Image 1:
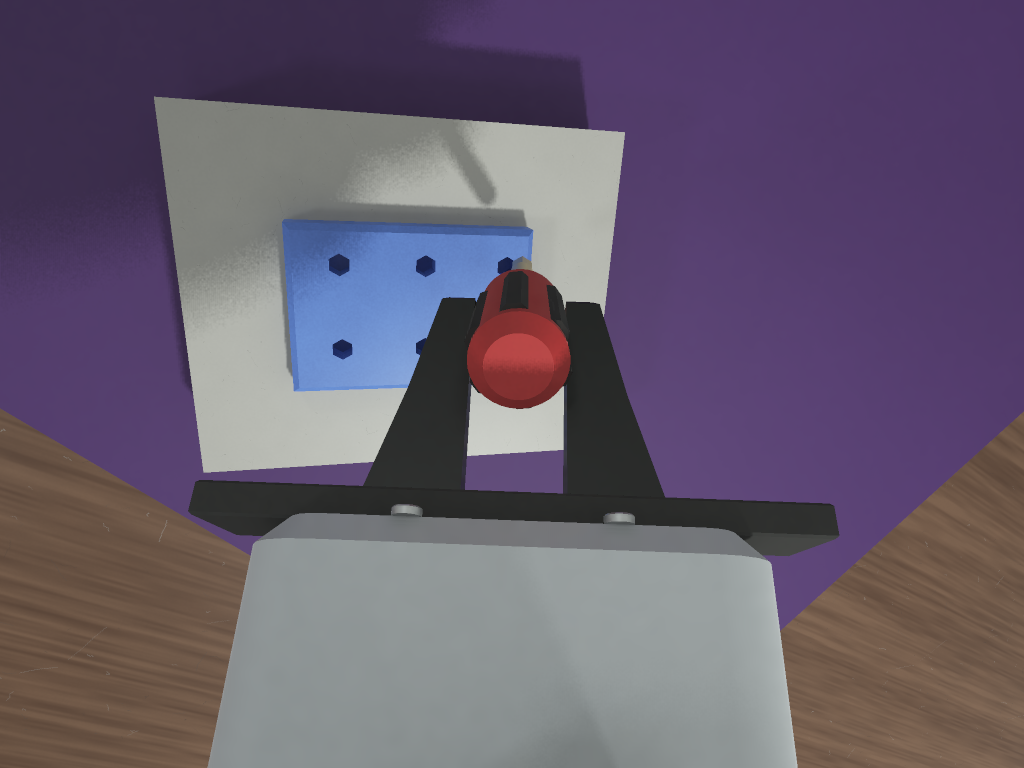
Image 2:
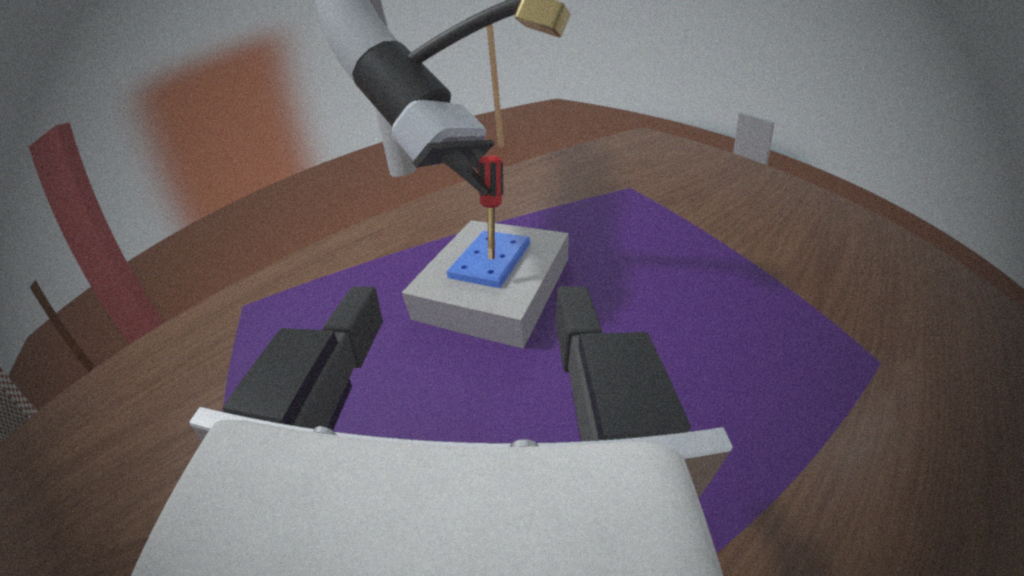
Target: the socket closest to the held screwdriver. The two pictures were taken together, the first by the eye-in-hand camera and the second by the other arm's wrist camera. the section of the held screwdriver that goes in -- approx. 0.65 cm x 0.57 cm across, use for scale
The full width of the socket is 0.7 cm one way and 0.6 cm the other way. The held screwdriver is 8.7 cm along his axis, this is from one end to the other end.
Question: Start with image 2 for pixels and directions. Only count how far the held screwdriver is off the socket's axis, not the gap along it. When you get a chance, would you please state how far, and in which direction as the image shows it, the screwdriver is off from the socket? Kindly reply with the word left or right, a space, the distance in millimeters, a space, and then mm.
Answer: right 2 mm
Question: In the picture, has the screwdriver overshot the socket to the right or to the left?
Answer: It has overshot to the right.
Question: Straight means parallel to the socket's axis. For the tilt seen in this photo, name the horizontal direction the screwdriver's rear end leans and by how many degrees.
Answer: Right, 6.2°
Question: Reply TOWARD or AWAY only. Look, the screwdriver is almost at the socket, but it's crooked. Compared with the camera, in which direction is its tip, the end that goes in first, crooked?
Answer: TOWARD
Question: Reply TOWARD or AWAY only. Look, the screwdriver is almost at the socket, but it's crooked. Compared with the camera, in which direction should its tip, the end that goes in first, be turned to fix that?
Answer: AWAY
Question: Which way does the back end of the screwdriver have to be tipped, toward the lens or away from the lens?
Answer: Toward the lens
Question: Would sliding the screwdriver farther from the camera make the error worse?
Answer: No
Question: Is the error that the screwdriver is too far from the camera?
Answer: No
